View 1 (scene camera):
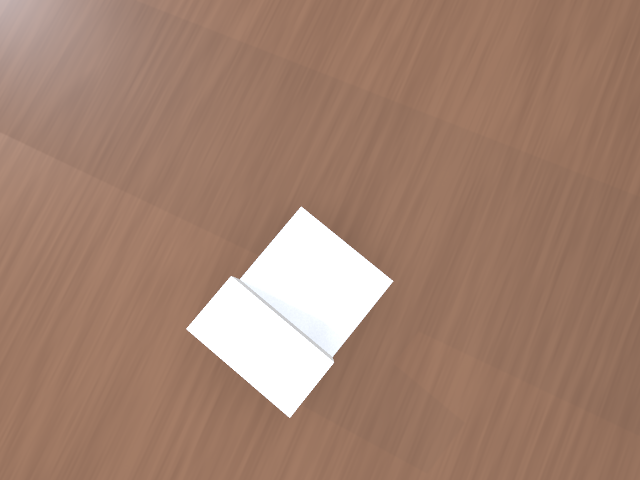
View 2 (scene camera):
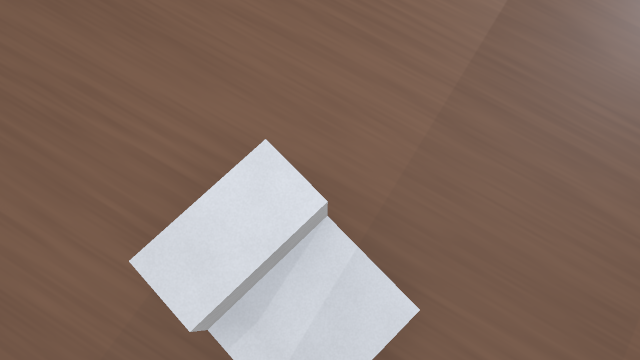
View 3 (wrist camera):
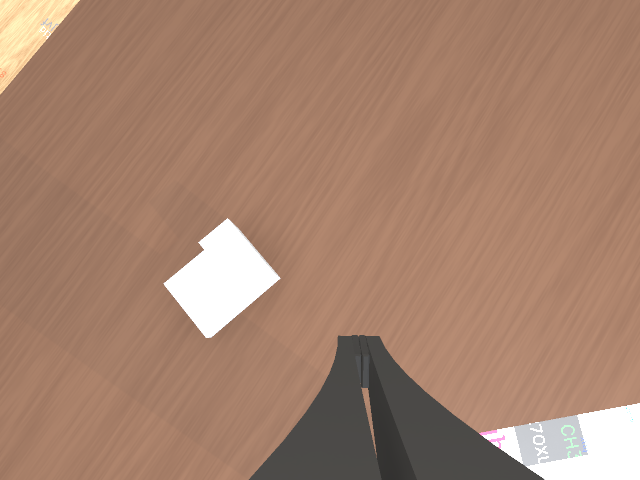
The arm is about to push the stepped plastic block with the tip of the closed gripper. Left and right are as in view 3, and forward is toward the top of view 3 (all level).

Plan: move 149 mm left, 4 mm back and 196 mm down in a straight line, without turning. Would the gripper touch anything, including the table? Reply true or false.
true
